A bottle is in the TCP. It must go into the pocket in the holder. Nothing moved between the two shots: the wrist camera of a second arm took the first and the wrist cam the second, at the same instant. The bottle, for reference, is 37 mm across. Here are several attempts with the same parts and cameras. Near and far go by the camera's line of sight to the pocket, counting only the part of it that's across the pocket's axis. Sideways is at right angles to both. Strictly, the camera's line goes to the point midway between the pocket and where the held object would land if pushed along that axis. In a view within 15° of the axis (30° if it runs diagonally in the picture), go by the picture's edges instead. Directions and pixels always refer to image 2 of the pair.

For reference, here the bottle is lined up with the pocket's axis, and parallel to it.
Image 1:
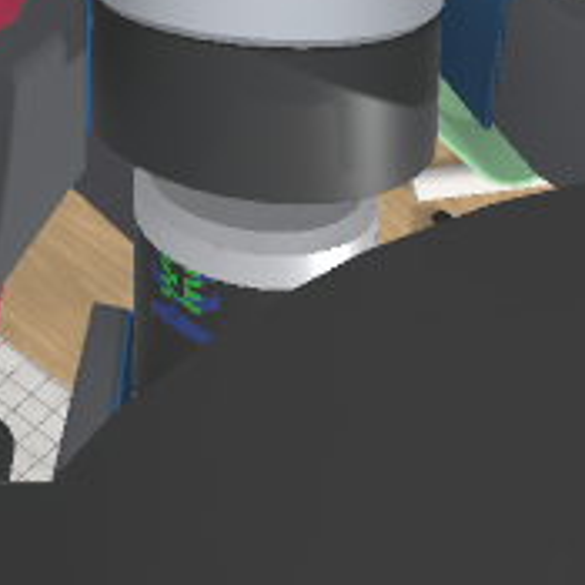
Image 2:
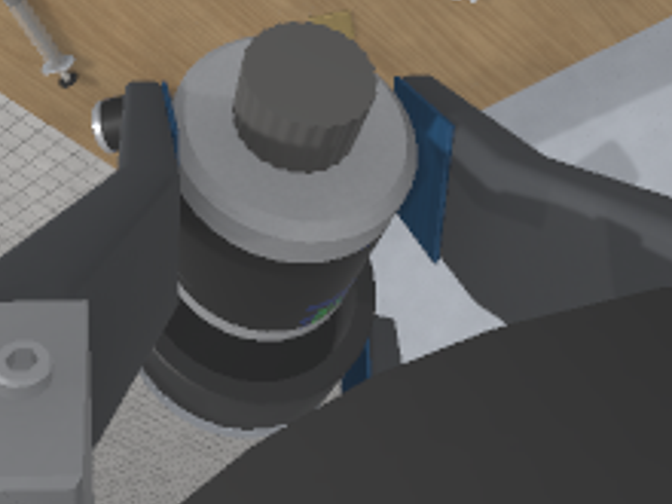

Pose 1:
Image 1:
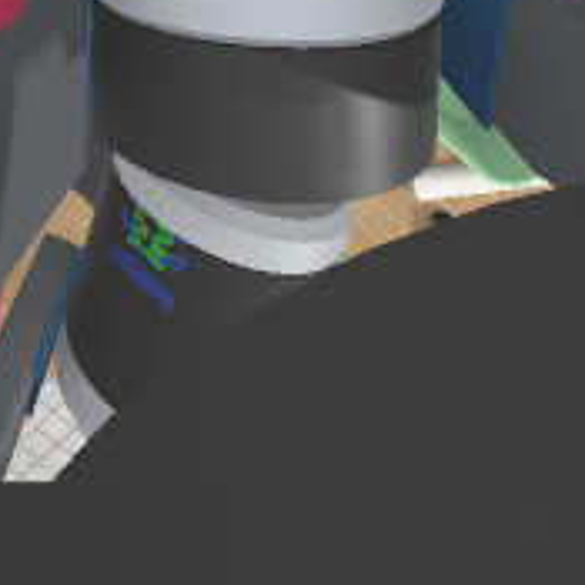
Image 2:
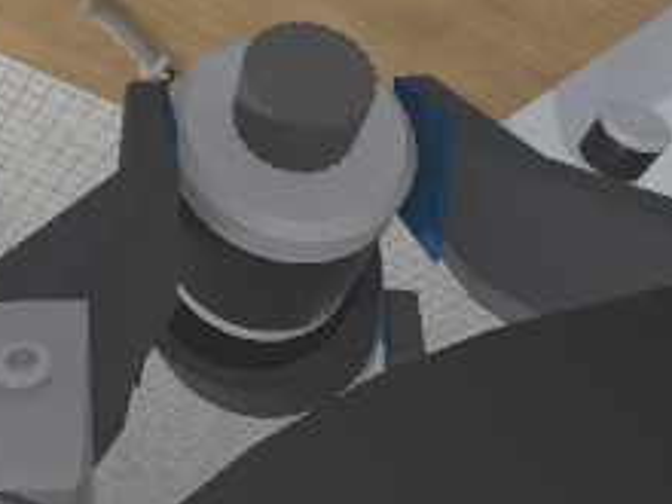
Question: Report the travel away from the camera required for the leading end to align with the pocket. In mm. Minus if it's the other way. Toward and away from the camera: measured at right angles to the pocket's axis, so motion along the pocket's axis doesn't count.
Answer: 1

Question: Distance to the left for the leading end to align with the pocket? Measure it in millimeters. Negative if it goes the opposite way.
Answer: 2
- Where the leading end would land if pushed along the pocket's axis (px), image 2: (256, 256)

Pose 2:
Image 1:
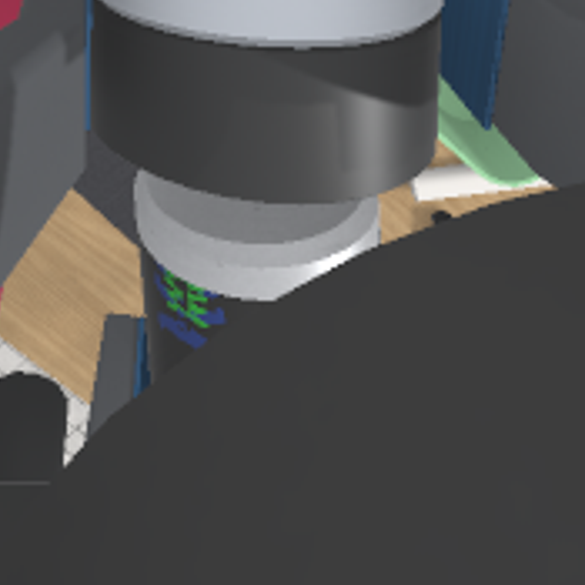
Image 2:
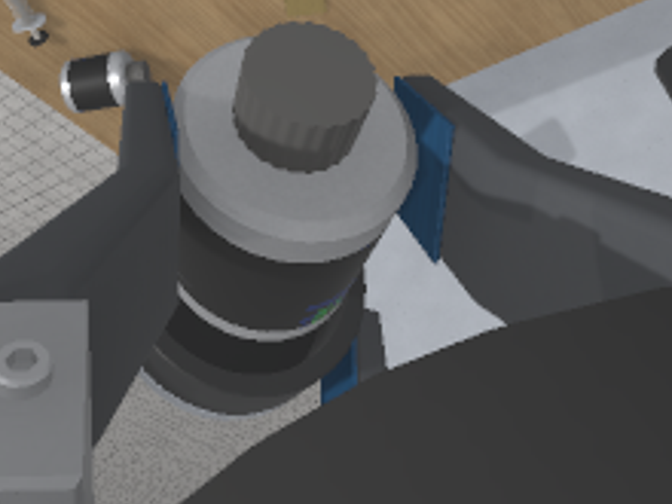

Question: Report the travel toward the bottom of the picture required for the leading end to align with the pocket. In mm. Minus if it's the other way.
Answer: -1

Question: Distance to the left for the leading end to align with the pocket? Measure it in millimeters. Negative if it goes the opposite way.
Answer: 0
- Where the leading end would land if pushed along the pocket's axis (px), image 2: (242, 261)

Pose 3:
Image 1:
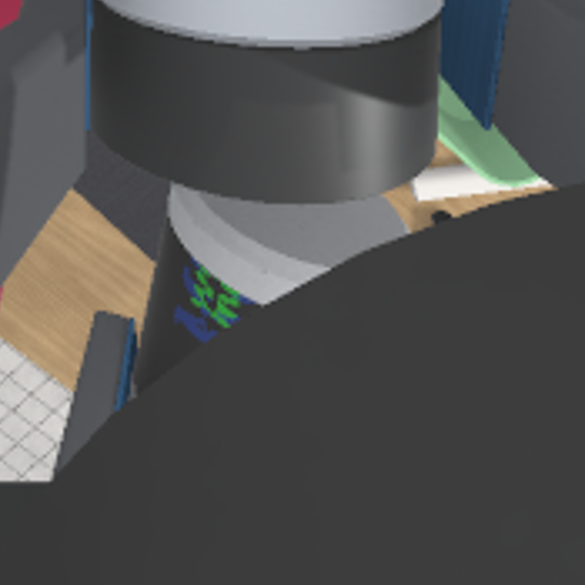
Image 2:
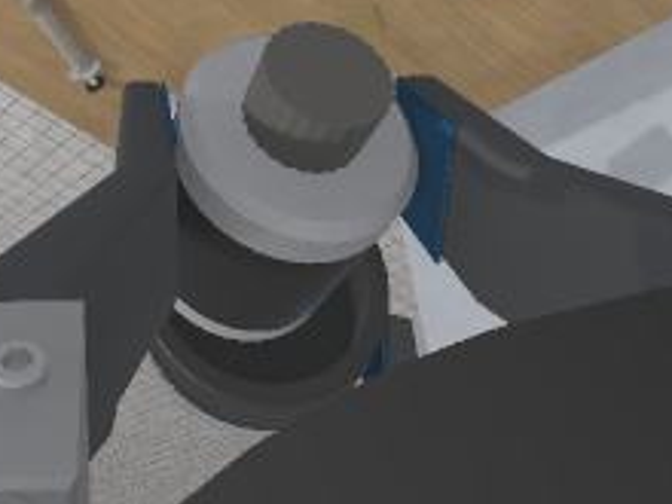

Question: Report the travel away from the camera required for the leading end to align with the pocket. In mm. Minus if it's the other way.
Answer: 2

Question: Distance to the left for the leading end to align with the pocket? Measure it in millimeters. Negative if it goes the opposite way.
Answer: -6
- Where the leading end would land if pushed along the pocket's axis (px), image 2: (229, 270)

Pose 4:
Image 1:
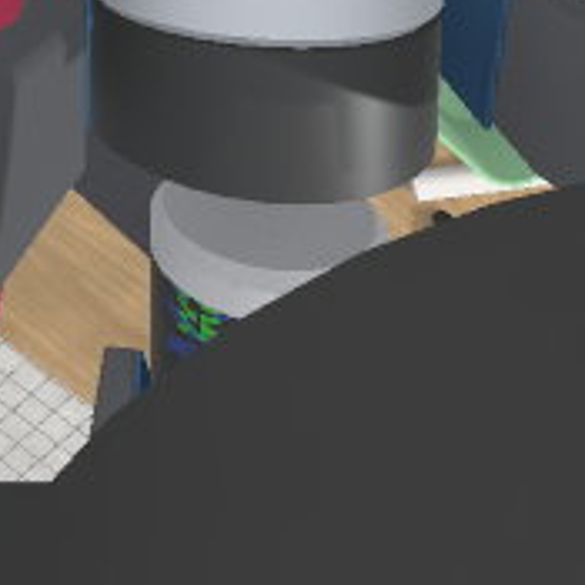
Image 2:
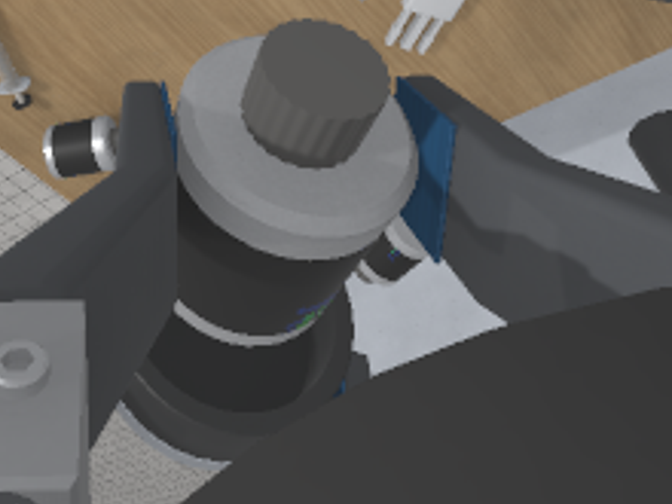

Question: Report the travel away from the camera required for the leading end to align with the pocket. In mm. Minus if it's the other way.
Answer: 0

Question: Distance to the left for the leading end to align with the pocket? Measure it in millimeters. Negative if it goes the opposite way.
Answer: -3
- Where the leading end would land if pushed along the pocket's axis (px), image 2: (218, 285)

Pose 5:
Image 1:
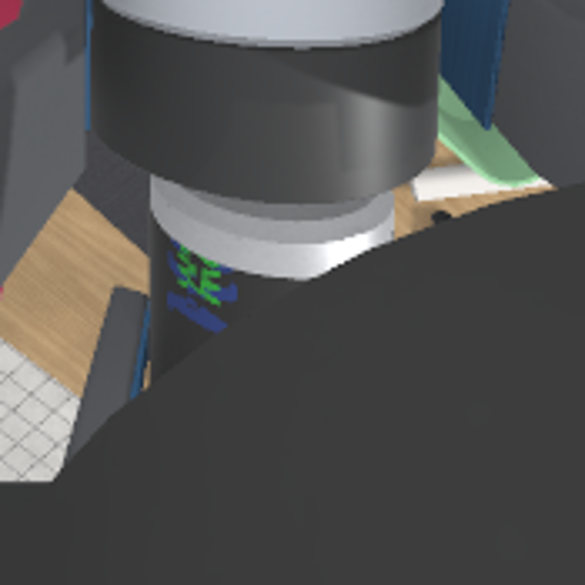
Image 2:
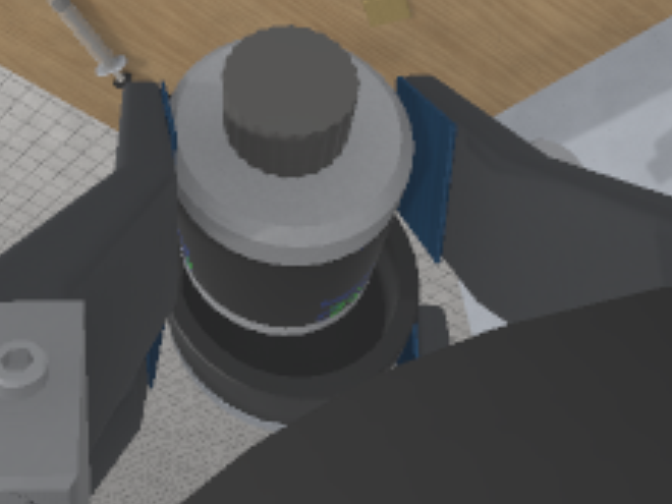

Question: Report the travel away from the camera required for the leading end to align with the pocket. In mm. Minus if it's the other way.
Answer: 0

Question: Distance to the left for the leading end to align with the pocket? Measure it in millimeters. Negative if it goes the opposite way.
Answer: -3
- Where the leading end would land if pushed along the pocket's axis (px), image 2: (271, 256)
